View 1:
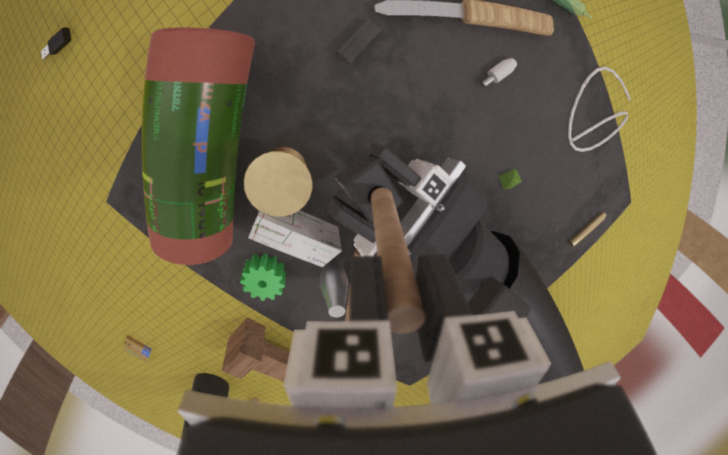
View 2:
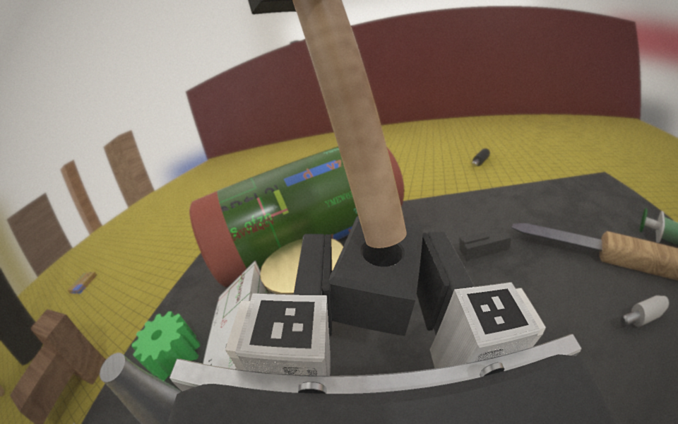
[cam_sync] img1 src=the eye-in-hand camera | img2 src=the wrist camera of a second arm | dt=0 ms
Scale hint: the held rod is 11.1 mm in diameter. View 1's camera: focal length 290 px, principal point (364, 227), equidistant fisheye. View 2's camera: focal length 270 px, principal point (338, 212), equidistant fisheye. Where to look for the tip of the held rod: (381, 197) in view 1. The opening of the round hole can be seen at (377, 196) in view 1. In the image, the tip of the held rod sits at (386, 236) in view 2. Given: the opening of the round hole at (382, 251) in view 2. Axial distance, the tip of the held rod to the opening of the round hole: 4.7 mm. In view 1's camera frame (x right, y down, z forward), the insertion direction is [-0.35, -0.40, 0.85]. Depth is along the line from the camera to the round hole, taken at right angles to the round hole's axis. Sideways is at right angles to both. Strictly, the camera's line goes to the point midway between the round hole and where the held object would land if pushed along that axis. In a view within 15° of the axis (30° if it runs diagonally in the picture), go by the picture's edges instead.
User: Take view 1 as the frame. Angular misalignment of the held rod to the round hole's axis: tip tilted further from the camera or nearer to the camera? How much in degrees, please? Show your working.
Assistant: Tip at (381, 197)
50 mm back along its center line: (392, 251)
If it were straight, that would be at (435, 240)
The difference has a component of 21.8 px nearer to the camera
At about 2.02 px/mm, that's 21.8 / 2.02 = 10.8 mm
Its tail end leans asin(10.8 / 50) = 12° that way, so its tip points further from the camera
So: further, 12°

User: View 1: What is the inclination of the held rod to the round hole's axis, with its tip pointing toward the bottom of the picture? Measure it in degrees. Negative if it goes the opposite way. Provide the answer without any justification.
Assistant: -15
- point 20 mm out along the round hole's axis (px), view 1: (394, 209)
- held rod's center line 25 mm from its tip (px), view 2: (361, 144)
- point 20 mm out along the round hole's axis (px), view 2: (388, 186)
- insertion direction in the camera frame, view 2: [0.03, 0.83, 0.55]
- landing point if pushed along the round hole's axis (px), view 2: (384, 250)
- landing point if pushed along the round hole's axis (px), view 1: (378, 195)
